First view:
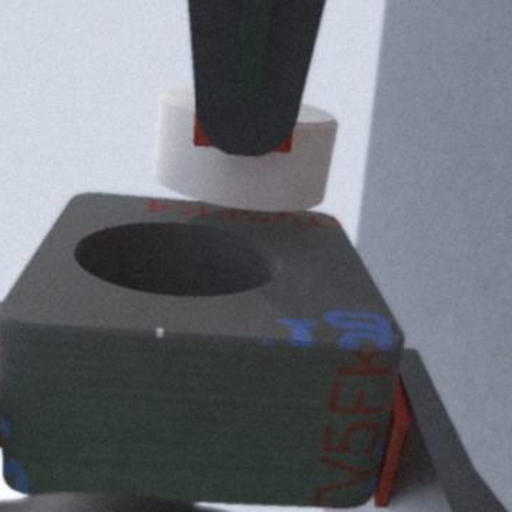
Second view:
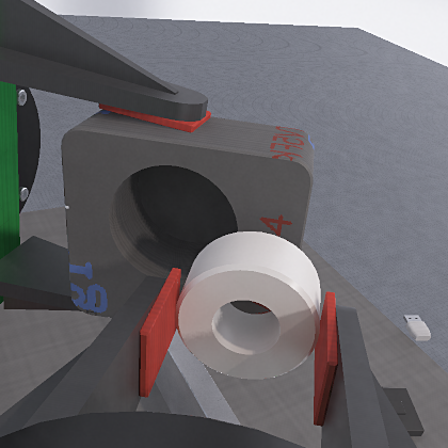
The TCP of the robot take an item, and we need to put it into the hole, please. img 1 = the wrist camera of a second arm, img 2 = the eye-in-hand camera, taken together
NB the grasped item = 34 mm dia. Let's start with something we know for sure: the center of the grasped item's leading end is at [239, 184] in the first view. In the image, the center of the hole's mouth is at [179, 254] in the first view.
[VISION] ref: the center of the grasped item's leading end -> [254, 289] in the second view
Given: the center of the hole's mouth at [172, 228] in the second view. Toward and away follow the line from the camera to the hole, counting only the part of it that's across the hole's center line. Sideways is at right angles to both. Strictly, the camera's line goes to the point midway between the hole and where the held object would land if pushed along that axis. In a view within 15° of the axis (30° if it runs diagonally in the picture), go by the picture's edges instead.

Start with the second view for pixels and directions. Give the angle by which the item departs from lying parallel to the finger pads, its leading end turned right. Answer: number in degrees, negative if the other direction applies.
0
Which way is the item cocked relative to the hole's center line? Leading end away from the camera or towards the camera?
towards
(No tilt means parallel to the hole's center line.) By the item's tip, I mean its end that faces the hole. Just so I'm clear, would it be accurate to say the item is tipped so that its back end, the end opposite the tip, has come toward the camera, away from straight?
No
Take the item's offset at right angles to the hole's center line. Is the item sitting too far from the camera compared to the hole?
Yes
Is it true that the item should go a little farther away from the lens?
No
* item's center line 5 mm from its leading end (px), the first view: [242, 159]
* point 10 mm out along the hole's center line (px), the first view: [183, 197]
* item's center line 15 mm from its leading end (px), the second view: [246, 325]
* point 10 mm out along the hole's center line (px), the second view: [162, 245]
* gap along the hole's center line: 6.9 mm
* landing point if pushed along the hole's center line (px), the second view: [256, 275]
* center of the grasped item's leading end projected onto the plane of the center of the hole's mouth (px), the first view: [235, 217]
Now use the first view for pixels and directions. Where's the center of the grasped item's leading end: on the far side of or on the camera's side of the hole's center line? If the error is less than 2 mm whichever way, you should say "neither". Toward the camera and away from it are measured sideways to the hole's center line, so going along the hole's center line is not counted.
far side
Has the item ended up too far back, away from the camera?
Yes
